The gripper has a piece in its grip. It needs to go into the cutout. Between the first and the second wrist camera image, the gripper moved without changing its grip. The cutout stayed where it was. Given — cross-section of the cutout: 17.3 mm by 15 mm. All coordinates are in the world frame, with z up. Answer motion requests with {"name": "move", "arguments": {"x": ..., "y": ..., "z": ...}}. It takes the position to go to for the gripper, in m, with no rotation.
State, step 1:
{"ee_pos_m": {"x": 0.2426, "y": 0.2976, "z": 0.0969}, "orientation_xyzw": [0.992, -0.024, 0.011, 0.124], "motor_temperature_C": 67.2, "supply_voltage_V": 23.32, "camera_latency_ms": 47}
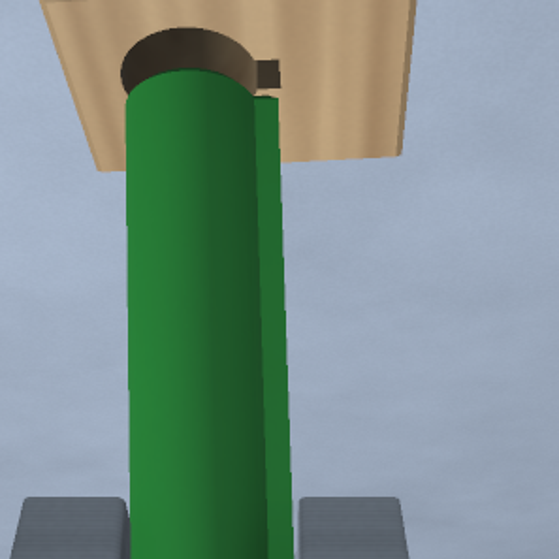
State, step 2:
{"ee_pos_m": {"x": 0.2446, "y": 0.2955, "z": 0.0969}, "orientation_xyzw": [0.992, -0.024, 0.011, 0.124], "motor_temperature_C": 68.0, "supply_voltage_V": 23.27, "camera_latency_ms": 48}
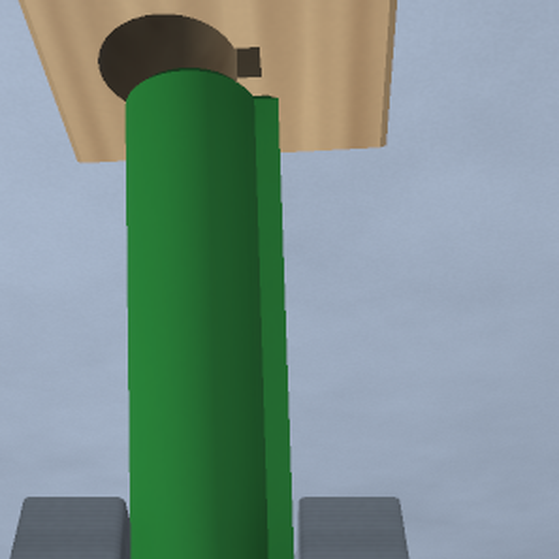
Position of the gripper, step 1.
{"x": 0.2426, "y": 0.2976, "z": 0.0969}
